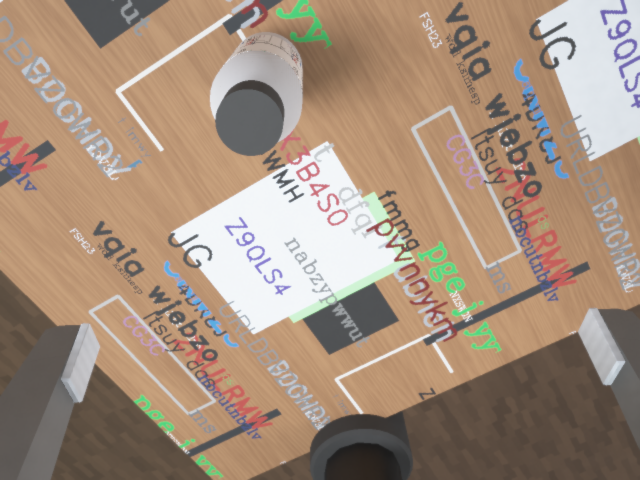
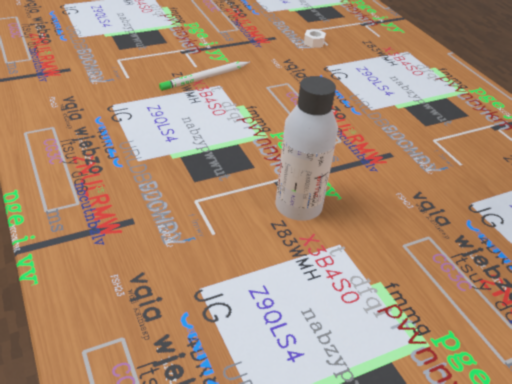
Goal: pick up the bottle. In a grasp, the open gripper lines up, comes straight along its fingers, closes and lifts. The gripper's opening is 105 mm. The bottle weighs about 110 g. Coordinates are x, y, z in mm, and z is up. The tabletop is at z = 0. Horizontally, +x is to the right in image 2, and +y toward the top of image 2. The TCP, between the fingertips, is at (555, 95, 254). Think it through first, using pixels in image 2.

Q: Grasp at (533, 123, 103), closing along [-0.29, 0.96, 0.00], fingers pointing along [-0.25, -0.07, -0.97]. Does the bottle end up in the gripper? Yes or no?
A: Open fingertips: (299, 69) and (347, 138)
Their height above the table: 103 mm
Way in: clear.
The fingers overlap it by 23 mm from their tips.
They only catch its edge, so the first finger pushes it aside.
Answer: No
